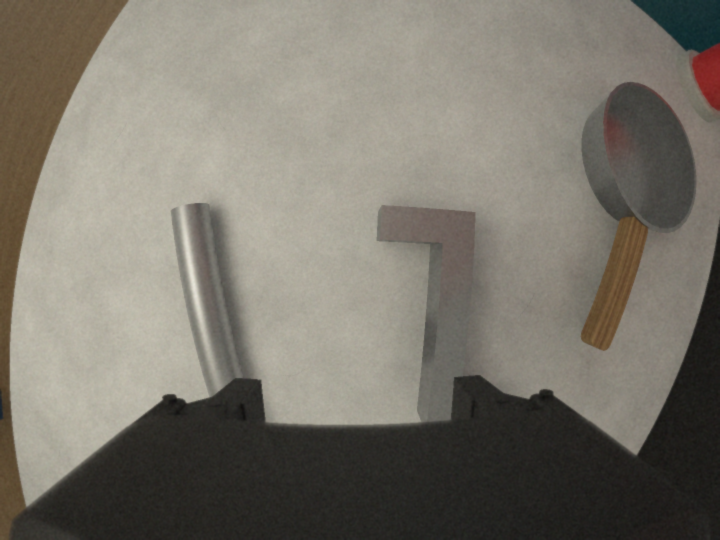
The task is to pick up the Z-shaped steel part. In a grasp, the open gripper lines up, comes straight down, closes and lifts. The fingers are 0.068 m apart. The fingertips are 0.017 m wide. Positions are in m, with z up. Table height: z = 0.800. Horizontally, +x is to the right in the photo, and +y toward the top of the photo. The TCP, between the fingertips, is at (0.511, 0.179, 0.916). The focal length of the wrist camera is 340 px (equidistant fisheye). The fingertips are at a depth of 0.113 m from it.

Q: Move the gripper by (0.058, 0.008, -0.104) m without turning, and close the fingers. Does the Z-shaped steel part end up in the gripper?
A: Yes.
